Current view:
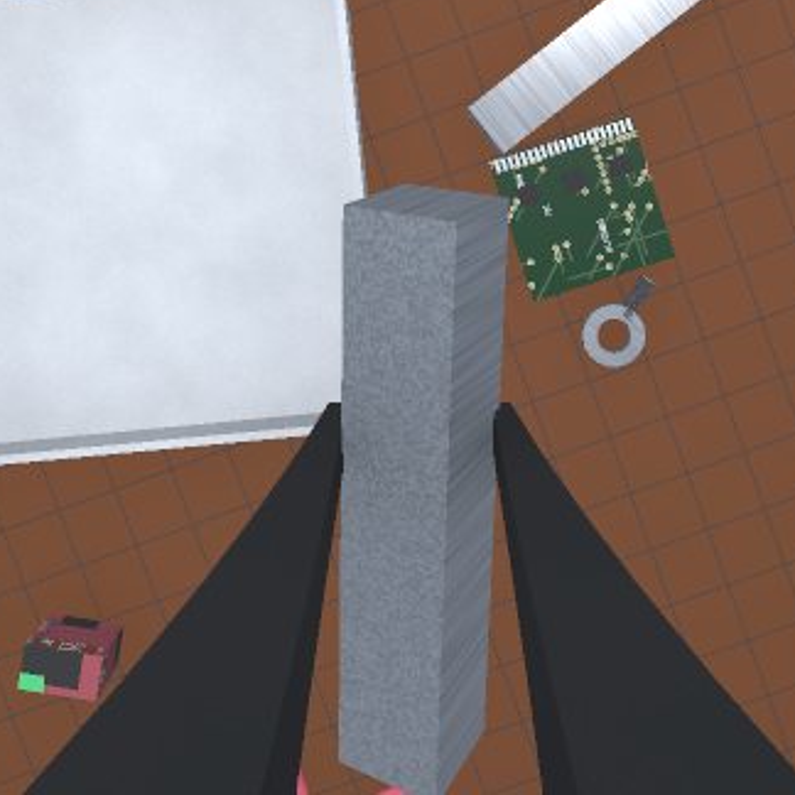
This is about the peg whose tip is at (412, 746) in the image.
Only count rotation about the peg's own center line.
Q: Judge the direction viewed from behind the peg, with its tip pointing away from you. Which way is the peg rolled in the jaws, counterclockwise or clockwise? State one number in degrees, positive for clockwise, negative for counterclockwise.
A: +28
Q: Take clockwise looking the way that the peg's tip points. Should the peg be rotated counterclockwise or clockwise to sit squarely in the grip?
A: Counterclockwise
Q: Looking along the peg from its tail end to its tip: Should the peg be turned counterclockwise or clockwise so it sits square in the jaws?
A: Counterclockwise
